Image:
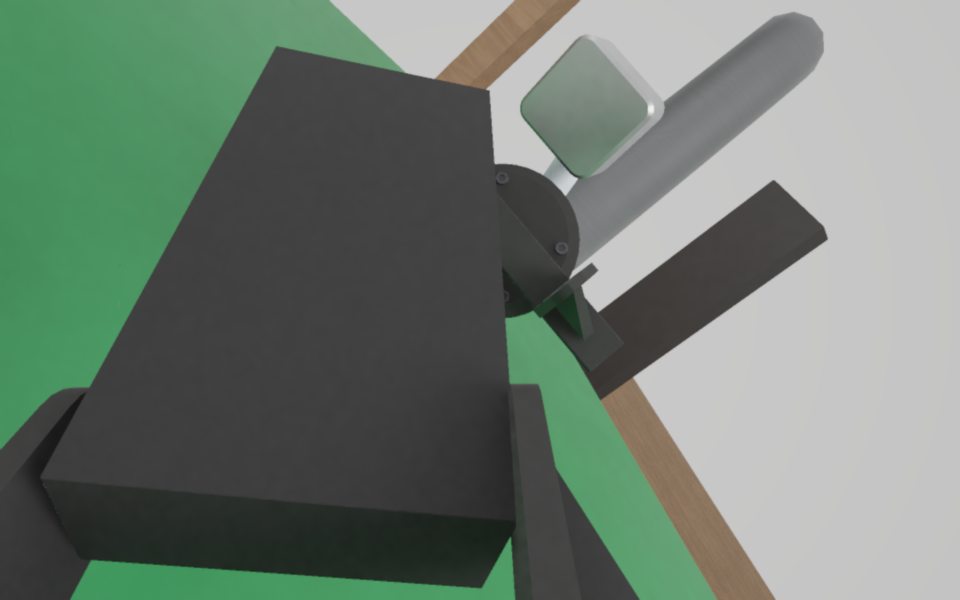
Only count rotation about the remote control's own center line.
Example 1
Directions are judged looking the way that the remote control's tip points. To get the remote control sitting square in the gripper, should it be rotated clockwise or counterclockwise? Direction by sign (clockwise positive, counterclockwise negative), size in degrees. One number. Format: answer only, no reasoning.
-12
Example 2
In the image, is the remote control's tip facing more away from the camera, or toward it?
Away
